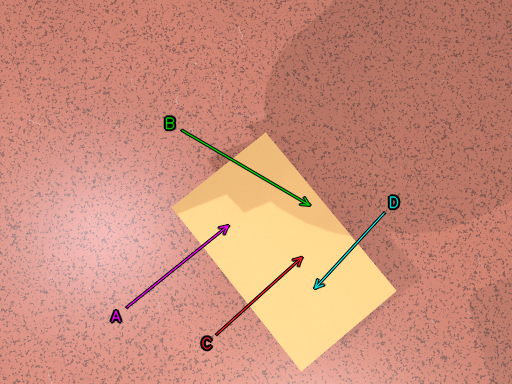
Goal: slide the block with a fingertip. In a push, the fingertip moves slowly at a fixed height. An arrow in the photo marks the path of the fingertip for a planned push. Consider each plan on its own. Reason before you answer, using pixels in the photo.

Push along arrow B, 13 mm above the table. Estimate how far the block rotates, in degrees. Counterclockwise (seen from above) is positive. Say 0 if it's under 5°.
Center of mass: [279, 245]
Path: [182, 130] to [309, 205]
Looking along the push, its line passes 24 mm left of the center of mass.
Pushing on the left turns it clockwise.
Answer: -31

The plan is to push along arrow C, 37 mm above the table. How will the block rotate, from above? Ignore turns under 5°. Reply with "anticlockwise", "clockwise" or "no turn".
Center of mass: [279, 245]
Path: [216, 334] to [301, 257]
Looking along the push, its line passes 9 mm right of the center of mass.
Pushing on the right turns it counterclockwise.
Answer: anticlockwise
